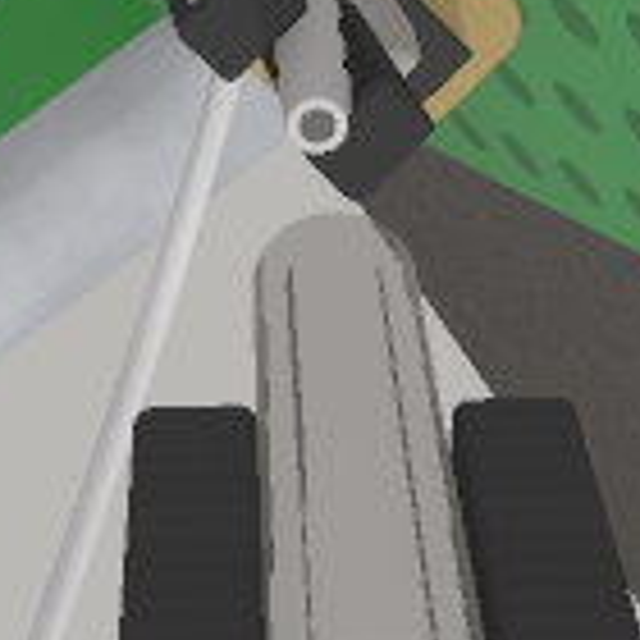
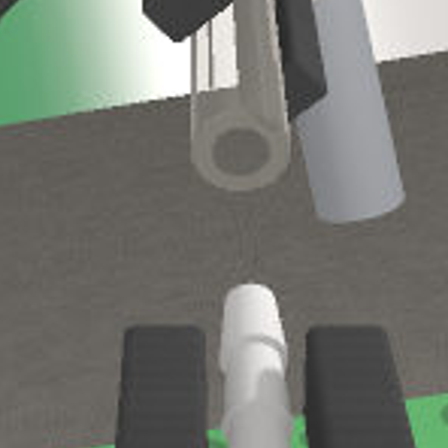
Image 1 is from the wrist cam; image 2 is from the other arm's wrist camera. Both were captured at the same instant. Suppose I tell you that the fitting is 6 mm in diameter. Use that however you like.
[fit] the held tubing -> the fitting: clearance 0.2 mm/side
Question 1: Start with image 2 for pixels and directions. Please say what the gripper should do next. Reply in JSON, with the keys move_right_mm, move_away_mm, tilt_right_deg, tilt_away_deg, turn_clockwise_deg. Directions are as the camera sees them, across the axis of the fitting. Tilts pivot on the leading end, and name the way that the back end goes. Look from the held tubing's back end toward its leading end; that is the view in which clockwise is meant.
{"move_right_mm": 0.0, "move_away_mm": 0.0, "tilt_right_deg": 0, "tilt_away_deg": 0, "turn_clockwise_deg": 0}
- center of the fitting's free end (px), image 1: (317, 125)
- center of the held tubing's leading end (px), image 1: (334, 282)
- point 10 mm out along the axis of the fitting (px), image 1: (324, 187)
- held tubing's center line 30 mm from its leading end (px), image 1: (367, 585)
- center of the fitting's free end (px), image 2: (250, 303)
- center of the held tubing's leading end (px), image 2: (240, 152)
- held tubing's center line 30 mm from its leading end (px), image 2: (232, 13)
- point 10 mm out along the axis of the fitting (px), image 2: (245, 232)
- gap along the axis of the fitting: 23 mm
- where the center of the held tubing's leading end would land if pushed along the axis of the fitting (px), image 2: (250, 303)
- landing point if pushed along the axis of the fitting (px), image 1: (317, 125)
